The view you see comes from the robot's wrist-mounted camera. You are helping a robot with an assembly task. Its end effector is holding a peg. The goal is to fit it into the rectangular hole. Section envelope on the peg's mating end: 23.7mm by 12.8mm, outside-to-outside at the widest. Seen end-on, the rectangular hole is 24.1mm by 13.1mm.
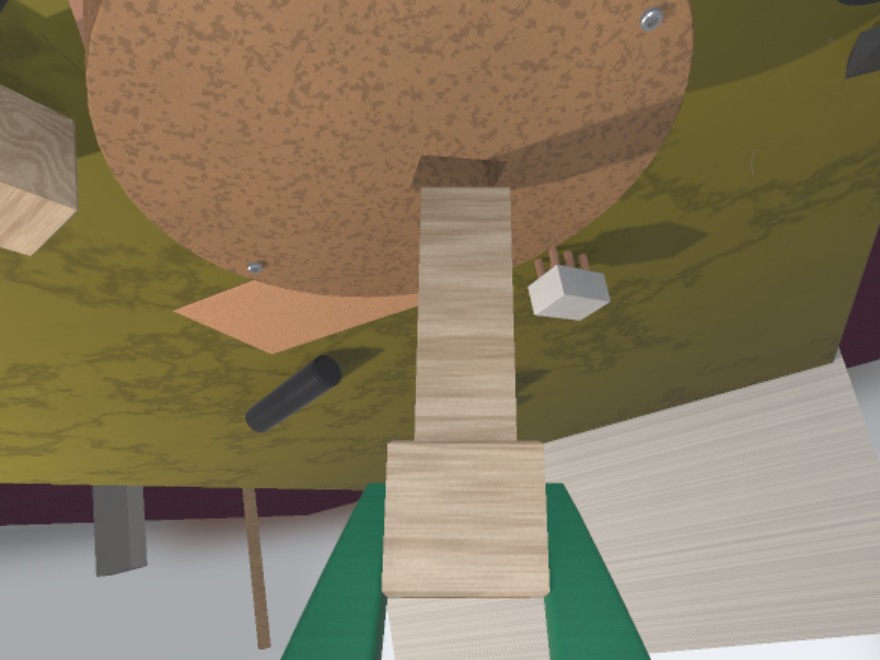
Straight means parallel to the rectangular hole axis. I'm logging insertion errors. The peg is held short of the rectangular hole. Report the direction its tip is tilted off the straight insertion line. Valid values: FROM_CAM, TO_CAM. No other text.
FROM_CAM

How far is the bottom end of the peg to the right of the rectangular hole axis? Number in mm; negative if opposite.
0.4

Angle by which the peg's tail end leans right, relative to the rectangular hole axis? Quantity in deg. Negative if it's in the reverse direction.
-10

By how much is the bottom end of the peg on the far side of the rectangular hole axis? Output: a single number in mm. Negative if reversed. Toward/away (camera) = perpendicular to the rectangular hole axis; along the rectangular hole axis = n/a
5.9

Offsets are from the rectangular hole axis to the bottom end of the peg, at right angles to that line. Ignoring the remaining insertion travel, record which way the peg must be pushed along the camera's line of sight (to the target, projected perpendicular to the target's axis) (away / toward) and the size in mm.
Toward, 5.9 mm

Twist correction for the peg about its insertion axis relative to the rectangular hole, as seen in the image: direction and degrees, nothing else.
clockwise 18°

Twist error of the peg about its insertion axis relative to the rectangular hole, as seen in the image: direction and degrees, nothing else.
counterclockwise 18°

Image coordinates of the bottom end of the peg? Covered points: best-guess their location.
(465, 203)

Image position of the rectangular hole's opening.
(458, 175)

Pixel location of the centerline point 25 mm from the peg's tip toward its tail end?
(465, 283)

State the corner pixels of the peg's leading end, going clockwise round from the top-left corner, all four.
(421, 187), (510, 187), (506, 218), (424, 218)

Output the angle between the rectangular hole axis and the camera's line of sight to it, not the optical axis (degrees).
53

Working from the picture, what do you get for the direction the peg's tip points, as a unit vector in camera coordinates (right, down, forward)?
[0.00, -0.96, 0.28]

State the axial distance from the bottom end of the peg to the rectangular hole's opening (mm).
4.9

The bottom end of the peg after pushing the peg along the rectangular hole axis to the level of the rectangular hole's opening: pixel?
(462, 188)
